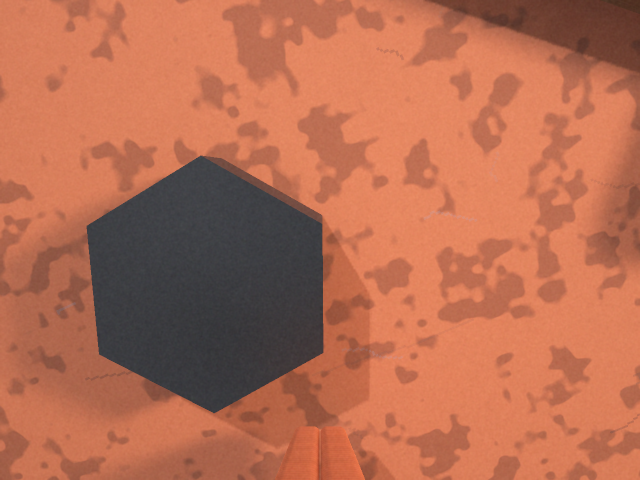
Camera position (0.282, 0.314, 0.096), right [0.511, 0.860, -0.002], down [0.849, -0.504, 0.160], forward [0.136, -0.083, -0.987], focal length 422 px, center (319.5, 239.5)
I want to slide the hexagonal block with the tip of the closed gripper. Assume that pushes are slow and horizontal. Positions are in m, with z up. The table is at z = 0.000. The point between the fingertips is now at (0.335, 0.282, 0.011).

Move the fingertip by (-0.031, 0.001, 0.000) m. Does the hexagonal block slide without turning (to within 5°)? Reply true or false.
true

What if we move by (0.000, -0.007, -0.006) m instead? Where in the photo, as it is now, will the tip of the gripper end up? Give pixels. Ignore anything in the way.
(296, 450)

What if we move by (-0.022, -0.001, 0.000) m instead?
(264, 376)
